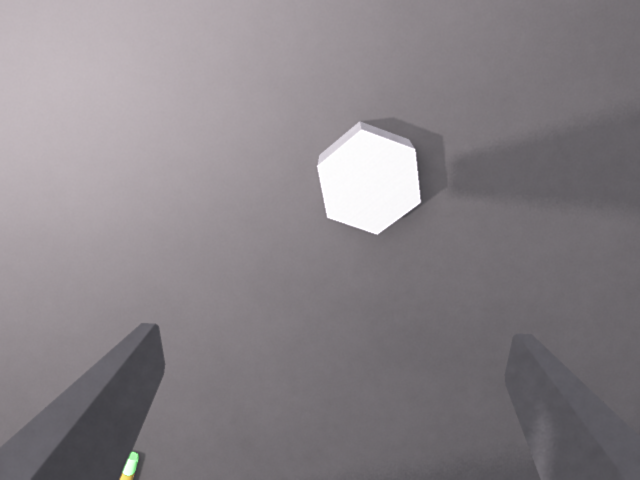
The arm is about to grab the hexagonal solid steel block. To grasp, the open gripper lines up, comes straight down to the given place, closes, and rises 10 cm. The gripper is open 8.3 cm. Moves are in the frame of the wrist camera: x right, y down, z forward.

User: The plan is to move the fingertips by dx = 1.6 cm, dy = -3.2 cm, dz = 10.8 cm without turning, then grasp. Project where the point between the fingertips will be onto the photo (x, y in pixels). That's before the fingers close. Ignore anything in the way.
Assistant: (361, 227)

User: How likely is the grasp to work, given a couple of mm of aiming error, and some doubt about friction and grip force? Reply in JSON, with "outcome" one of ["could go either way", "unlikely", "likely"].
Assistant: {"outcome": "unlikely"}

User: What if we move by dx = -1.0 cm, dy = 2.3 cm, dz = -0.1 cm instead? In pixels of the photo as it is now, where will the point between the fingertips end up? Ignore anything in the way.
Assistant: (290, 445)

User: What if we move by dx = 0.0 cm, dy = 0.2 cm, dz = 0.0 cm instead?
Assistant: (333, 358)
